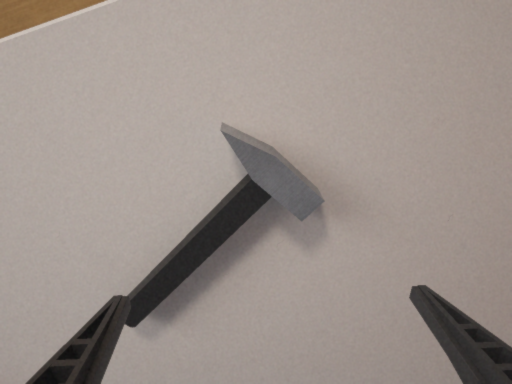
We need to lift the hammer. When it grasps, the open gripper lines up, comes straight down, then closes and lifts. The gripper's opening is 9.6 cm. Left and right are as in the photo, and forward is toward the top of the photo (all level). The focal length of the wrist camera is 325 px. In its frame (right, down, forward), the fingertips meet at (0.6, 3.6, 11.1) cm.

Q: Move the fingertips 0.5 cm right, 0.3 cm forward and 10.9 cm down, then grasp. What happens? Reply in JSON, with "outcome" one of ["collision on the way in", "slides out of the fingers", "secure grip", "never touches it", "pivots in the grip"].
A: {"outcome": "secure grip"}

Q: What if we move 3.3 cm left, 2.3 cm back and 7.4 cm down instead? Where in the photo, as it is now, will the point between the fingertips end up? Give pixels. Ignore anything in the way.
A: (202, 237)

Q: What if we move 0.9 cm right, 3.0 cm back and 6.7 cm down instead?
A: (276, 252)

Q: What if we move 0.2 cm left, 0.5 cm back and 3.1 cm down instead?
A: (261, 254)

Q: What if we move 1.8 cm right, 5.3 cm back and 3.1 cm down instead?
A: (301, 331)
